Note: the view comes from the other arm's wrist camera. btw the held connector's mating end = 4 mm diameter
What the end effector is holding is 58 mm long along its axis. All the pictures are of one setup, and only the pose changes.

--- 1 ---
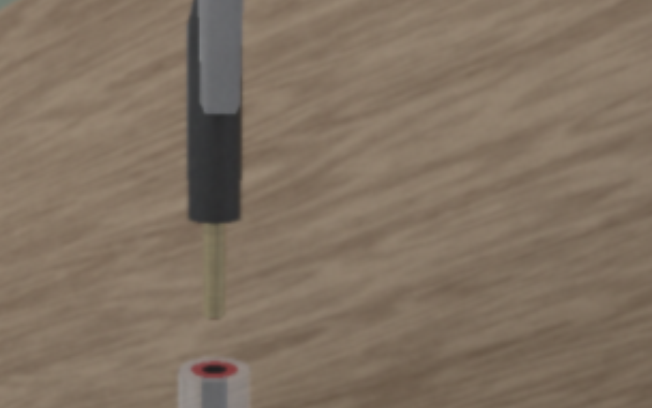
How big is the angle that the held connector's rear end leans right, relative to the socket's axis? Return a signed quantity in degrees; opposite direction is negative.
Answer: 0

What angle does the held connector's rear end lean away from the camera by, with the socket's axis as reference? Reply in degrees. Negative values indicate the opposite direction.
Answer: 0

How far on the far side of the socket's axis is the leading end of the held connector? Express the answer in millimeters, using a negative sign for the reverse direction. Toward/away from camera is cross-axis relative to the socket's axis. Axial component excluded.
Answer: 0
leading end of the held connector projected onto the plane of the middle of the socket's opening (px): x=214, y=369

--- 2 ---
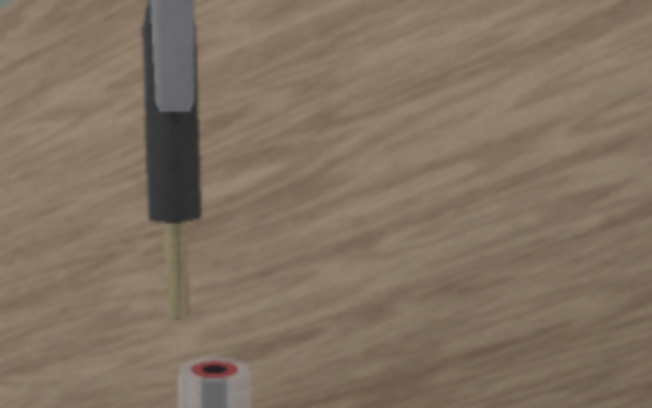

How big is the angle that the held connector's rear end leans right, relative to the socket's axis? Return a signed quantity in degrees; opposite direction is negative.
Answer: -2

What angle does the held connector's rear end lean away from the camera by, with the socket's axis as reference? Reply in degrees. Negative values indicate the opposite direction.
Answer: 3

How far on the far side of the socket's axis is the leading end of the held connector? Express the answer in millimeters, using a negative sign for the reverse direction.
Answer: 0
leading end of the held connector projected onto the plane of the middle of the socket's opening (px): x=179, y=369

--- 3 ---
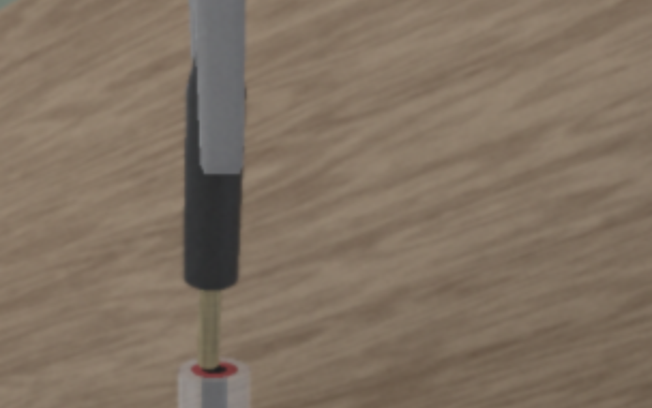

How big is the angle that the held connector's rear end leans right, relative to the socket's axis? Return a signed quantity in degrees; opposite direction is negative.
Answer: 1

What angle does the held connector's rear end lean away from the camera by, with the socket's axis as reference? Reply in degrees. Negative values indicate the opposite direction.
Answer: -14

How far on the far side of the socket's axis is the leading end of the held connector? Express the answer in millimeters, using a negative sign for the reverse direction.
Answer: -2
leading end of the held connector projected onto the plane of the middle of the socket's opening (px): x=208, y=372

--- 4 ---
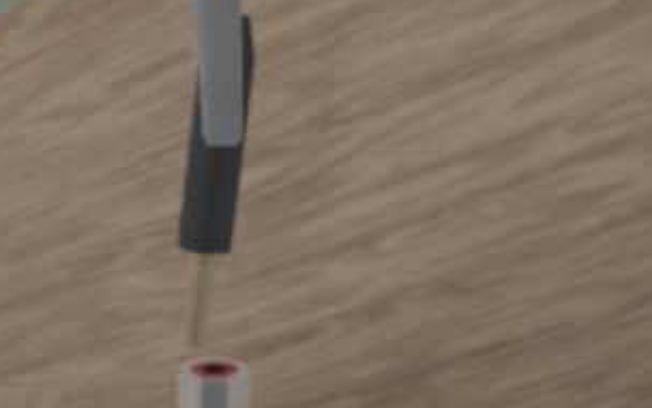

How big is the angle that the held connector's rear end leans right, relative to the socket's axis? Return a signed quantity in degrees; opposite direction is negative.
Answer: 7

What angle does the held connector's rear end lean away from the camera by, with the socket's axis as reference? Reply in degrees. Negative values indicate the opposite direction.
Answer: 0

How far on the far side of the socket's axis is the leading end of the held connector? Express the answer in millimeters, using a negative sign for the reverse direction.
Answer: -2
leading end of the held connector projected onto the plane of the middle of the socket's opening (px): x=192, y=373

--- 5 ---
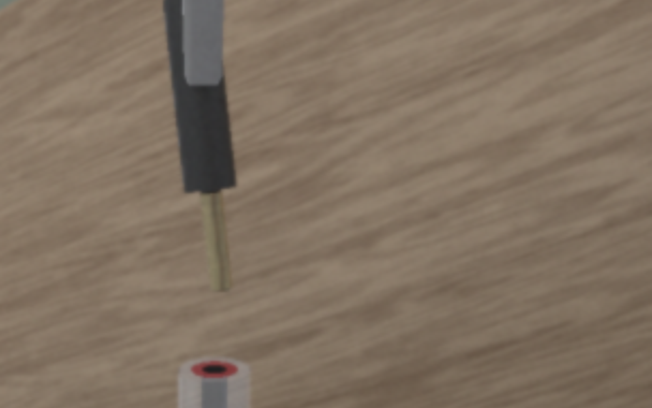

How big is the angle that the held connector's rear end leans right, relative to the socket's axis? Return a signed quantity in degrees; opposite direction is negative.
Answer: -7

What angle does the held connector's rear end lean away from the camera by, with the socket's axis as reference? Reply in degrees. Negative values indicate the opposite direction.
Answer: 6

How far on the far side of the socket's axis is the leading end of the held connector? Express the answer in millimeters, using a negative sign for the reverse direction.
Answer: 0
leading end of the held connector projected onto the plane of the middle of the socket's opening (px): x=221, y=369

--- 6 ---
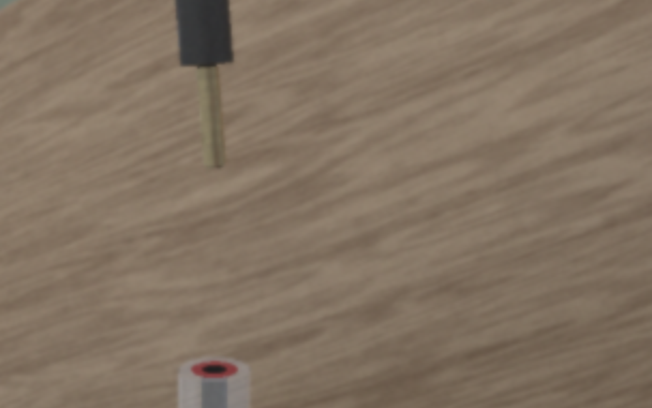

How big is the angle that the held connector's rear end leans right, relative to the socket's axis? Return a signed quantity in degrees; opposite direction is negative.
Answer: -5

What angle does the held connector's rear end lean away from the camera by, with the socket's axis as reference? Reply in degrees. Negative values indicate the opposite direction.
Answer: 5

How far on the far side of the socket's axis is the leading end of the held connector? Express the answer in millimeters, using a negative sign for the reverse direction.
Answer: 2
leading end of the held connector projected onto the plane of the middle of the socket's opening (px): x=215, y=366

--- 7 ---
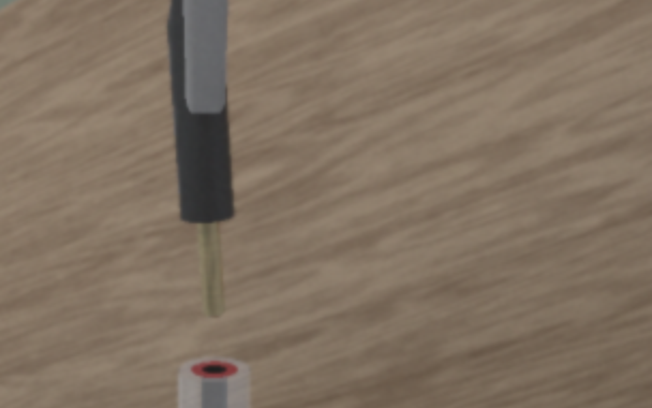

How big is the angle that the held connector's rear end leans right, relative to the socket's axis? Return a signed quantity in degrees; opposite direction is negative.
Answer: -4

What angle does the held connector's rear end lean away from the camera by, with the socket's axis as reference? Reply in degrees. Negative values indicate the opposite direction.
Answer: -2

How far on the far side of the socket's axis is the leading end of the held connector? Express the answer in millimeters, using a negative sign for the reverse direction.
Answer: 0
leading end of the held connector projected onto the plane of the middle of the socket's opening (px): x=214, y=369

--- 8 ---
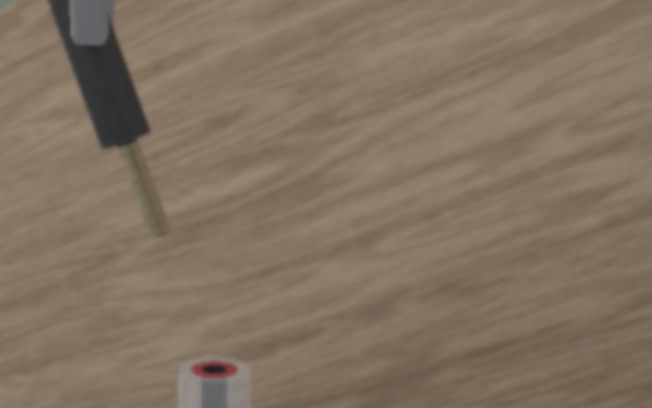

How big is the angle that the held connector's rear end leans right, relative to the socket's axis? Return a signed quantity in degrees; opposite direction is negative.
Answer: -20

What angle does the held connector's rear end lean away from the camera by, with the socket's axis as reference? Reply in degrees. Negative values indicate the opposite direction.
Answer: 1

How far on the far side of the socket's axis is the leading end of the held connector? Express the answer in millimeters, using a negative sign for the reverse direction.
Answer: 6
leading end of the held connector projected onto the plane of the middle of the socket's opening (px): x=163, y=359
